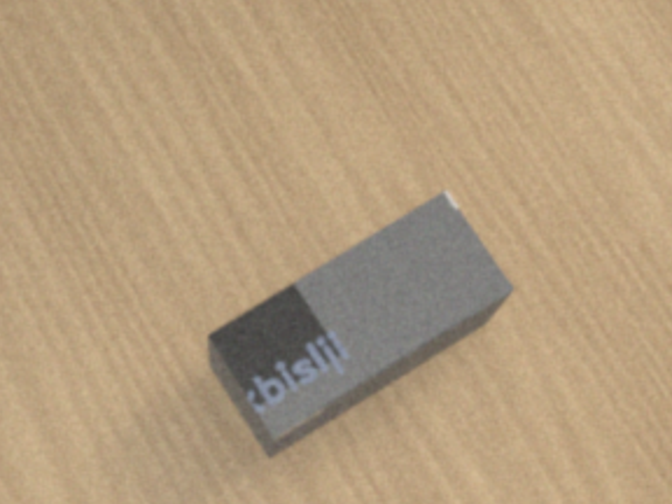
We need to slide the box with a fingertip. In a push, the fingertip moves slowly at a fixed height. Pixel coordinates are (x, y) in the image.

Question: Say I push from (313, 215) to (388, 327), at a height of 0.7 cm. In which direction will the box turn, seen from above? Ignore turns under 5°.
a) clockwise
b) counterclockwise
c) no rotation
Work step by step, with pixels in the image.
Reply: In the image, it goes mostly down.
The center of mass is at (354, 329). Projected to the push's height, it's at (351, 337).
The push's line passes right of the center of mass.
Pushing down, right of the center of mass, turns it clockwise.
Answer: a
